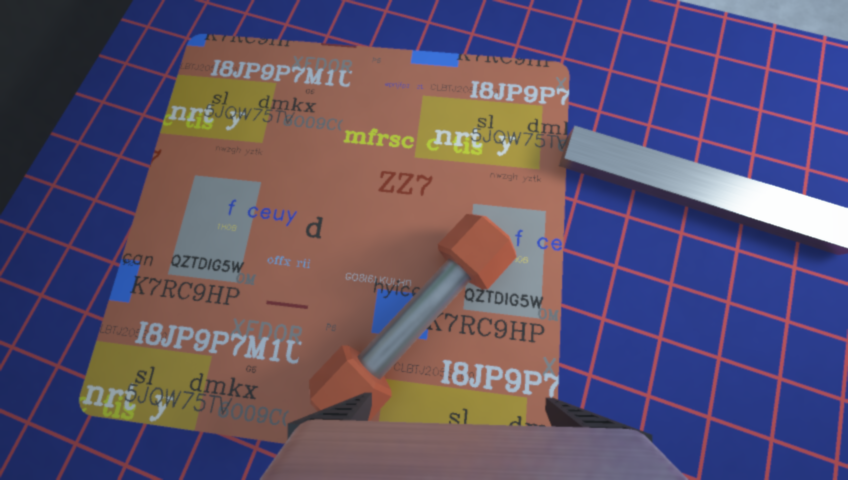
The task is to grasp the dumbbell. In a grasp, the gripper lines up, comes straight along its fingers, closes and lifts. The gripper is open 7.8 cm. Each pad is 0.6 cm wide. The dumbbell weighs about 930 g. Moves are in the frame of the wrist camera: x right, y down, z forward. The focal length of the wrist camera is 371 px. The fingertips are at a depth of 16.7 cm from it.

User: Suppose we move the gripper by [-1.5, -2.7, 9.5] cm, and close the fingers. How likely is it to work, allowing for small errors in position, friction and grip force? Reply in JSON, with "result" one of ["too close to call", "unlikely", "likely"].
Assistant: {"result": "unlikely"}

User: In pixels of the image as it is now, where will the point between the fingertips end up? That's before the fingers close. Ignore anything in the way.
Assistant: [425, 305]

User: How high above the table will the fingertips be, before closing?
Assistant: 4.4 cm

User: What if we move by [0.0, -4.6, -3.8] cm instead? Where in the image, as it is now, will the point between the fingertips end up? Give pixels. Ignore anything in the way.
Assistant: [467, 316]

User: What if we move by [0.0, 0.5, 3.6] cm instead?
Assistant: [451, 383]
